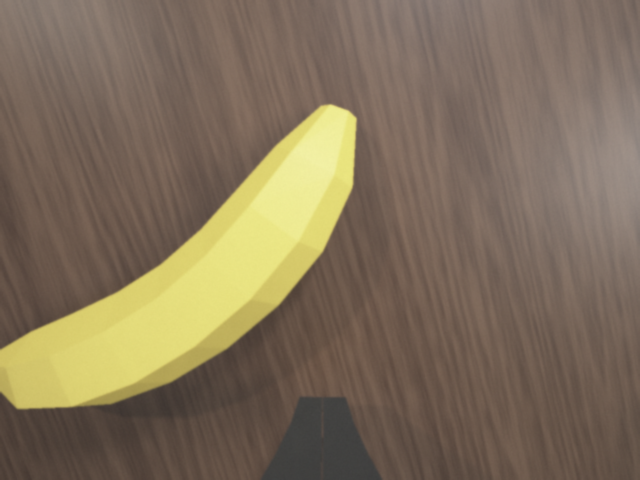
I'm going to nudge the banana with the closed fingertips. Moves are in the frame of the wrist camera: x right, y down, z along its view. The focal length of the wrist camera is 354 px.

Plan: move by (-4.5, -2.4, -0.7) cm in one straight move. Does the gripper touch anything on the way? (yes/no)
yes

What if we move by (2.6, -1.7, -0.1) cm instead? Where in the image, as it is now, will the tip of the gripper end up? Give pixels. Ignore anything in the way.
(418, 355)

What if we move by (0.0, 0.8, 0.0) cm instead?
(322, 445)
